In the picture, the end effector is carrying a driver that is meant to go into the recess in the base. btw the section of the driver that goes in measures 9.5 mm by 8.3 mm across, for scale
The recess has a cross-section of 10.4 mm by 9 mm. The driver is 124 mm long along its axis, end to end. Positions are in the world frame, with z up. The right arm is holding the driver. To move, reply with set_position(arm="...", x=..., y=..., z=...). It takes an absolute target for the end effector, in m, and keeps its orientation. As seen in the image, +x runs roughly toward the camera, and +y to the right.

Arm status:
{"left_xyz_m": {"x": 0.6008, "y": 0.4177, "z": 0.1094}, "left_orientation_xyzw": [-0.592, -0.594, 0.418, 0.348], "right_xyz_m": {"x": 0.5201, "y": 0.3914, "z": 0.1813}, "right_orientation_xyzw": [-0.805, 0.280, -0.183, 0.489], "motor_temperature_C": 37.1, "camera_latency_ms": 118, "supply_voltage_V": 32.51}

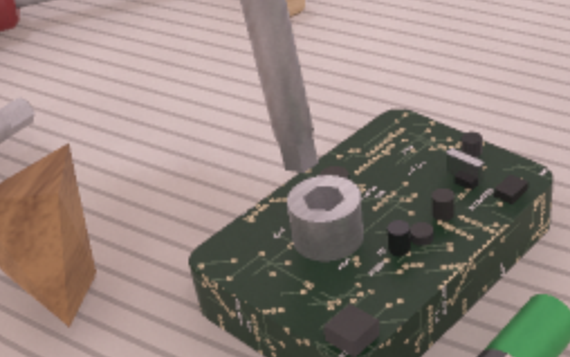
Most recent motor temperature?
37.1 C
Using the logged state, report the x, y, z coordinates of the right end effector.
{"x": 0.5201, "y": 0.3914, "z": 0.1813}
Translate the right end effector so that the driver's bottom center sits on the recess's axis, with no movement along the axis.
set_position(arm="right", x=0.5267, y=0.3969, z=0.1813)
